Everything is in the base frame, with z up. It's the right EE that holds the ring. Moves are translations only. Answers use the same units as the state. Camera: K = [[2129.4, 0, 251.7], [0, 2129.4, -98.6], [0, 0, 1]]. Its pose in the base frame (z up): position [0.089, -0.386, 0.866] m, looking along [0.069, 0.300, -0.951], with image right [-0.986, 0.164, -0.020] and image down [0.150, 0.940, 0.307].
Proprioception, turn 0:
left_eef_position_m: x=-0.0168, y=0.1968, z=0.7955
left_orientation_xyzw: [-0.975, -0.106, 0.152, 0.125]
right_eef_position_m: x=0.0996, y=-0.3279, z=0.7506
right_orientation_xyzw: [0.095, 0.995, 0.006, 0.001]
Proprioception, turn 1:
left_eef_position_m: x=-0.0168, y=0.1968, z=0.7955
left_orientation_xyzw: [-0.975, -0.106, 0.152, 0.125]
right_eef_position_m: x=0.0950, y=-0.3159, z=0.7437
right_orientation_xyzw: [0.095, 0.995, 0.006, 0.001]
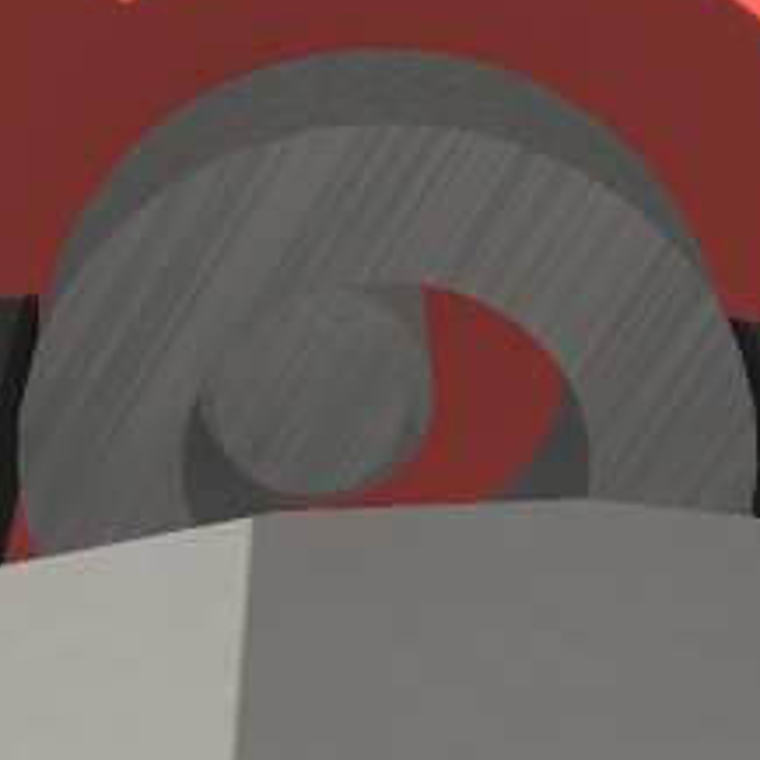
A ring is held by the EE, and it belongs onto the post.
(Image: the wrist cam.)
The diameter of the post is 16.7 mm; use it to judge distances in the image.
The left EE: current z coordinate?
0.7955
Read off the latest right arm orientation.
[0.095, 0.995, 0.006, 0.001]
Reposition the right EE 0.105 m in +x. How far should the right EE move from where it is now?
x=0.1050, y=0.0000, z=0.0000
